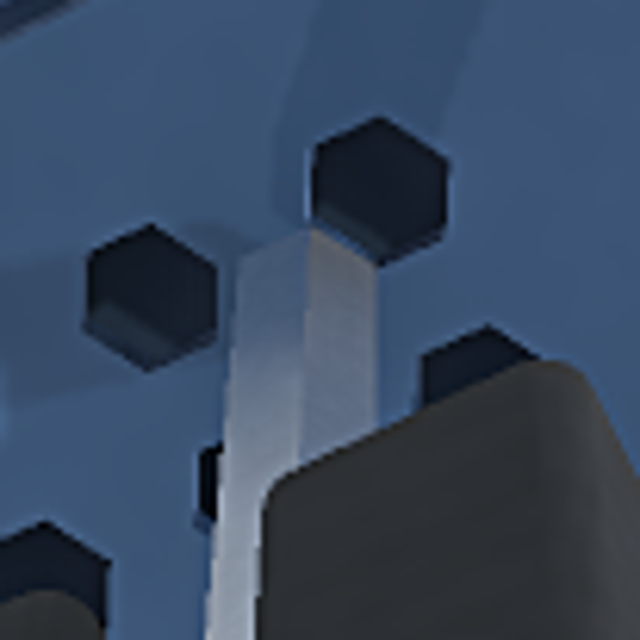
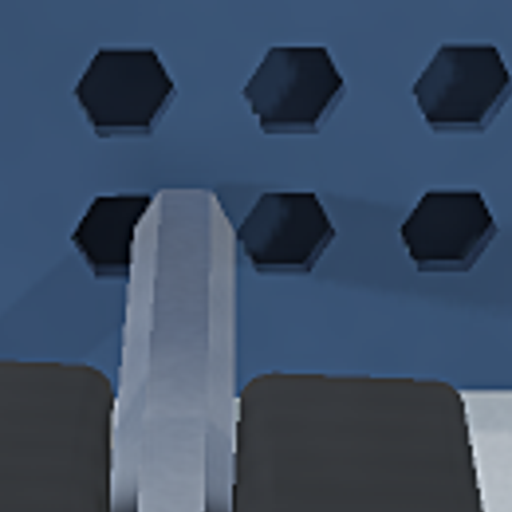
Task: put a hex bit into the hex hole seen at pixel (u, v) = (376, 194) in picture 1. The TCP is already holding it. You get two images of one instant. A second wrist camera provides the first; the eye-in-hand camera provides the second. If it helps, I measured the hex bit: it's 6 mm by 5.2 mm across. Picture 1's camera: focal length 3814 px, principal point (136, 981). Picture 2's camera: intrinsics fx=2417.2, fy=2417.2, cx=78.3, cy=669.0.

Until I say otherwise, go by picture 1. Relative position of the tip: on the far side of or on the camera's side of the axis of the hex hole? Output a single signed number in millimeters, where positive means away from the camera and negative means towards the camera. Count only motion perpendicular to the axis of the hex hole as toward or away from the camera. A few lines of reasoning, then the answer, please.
Picture 1: tip at (306, 296), hex hole at (376, 194)
Picture 2: tip at (184, 228), hex hole at (121, 236)
Let g be the gap along the axis, d the offset away from picture 1's camera, and s the offset to the right in picture 1
s ≈ -1.1 mm
In picture 1 it looks 4.5 mm out along the axis: 0.37 g + 0.93 d + 0.01 s = 4.5
In picture 2 it looks 0.1 mm out along the axis: 0.44 g - 0.49 d - 0.75 s = 0.1
Solving: g = 2.6 mm, d = 3.8 mm
Answer: 3.8

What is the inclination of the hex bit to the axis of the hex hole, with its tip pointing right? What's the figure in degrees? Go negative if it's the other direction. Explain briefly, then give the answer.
Tip at (306, 296)
10 mm back along its center line: (300, 403)
If it were straight, that would be at (264, 401)
The difference has a component of 34.5 px right
At about 28.1 px/mm, that's 34.5 / 28.1 = 1.2 mm
Its back end leans asin(1.2 / 10) = 7° that way, so its tip points left
Answer: -7
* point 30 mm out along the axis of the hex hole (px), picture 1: (250, 531)
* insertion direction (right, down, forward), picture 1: [0.18, -0.52, 0.83]
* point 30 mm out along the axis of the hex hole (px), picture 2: (163, 497)
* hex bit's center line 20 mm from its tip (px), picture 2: (177, 372)
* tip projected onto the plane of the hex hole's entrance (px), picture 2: (180, 209)
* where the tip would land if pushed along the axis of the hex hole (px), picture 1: (316, 271)
